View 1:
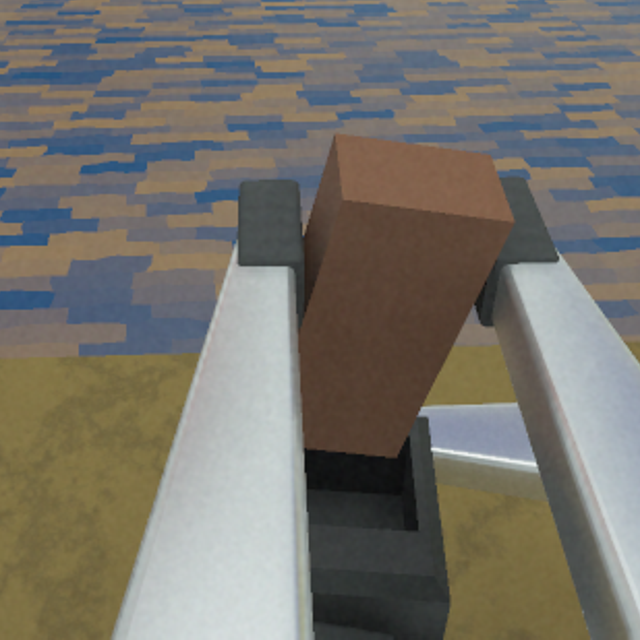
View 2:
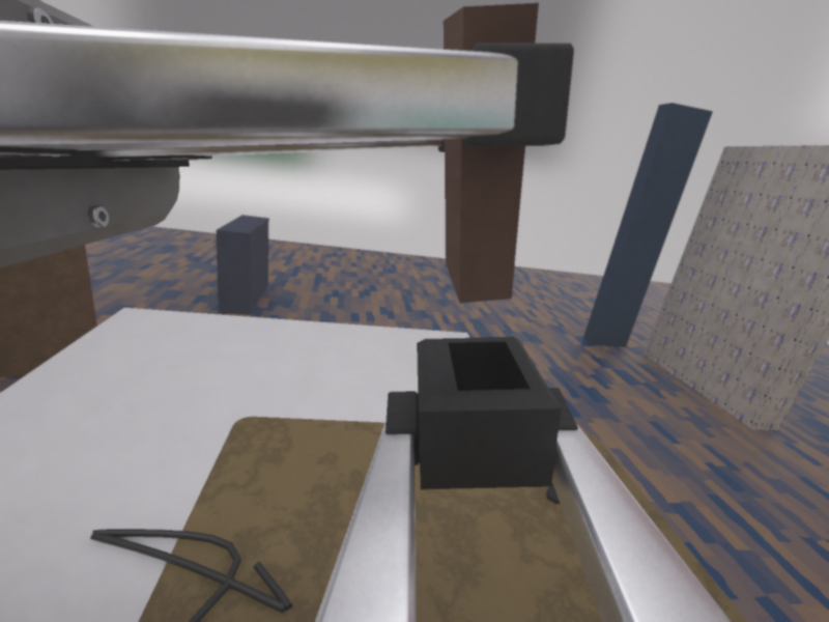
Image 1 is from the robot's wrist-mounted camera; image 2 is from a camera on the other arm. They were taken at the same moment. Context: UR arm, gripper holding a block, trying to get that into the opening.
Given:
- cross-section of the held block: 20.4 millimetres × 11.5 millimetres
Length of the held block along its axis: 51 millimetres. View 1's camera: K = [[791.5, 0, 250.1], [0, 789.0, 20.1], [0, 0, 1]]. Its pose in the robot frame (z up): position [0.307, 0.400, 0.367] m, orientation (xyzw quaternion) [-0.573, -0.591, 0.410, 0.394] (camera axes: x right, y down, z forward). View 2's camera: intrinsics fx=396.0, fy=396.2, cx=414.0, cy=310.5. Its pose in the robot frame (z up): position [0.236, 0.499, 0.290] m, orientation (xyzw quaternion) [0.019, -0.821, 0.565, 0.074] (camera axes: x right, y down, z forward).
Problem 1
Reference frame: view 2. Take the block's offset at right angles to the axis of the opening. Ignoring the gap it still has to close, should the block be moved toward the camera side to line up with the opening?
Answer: Yes

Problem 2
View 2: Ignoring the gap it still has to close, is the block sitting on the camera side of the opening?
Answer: No

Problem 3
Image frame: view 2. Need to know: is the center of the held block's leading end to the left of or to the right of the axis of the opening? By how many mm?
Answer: Left, 2.9 mm

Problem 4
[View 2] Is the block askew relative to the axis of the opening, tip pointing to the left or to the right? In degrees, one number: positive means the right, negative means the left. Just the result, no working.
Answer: 0

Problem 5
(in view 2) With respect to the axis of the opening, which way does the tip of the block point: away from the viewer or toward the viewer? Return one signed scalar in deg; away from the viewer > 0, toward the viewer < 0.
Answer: 11

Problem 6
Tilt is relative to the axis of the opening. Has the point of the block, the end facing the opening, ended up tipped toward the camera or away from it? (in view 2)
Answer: Away from it

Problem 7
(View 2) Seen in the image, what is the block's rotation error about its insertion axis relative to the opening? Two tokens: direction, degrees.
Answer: anticlockwise 4
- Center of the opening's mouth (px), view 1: (339, 476)
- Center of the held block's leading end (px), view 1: (327, 414)
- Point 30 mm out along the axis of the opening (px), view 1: (346, 364)
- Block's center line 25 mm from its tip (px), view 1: (367, 313)
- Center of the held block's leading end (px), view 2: (475, 279)
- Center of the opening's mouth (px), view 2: (484, 363)
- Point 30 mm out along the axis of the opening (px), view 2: (489, 244)
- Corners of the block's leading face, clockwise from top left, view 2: (445, 263), (488, 260), (511, 298), (459, 303)
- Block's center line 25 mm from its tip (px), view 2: (479, 171)
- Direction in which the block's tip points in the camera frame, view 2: [0.05, 0.85, 0.52]
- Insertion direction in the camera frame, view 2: [0.02, 0.94, 0.35]
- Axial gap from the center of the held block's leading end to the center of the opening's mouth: 21.1 mm
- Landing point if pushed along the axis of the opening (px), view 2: (473, 358)
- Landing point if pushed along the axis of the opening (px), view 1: (324, 490)
